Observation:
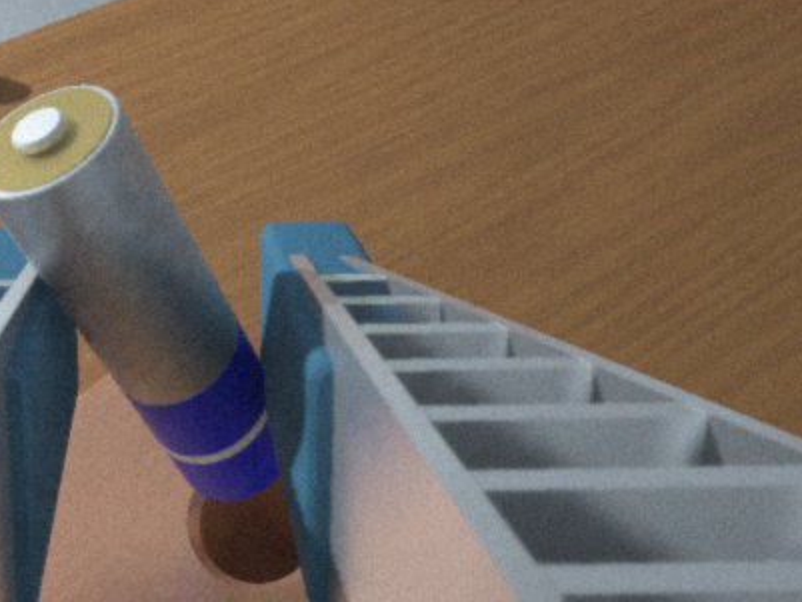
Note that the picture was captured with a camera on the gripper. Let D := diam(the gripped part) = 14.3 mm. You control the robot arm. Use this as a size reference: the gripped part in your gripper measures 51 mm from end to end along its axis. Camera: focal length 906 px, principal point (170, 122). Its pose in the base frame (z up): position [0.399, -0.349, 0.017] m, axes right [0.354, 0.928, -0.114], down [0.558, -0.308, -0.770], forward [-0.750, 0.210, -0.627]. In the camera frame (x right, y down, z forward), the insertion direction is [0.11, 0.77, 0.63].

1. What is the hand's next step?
Tilt the gripped part's back end 15° right and 2° to the near side, pivoting on its tip. Shift the gripped part 1.3 mm right. Then slide it straight in.

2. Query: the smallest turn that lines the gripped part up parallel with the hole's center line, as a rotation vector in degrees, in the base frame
[-14, 7, 0]

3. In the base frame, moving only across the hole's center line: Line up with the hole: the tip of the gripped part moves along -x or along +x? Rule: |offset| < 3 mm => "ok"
ok

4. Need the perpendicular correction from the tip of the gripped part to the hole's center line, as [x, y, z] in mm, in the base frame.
[0.8, 1.1, 0.0]

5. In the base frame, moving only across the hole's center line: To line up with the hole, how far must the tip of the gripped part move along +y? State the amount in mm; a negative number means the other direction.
1.1
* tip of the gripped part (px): (236, 444)
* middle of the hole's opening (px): (256, 518)
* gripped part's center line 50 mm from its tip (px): (43, 136)
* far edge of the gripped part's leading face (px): (231, 393)
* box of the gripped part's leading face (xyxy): [180, 391, 295, 503]
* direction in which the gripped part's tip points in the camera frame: [0.38, 0.73, 0.57]
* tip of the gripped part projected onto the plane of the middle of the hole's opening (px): (245, 516)
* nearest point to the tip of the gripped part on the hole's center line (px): (248, 446)
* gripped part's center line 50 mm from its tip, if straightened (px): (196, 114)
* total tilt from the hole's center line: 16°
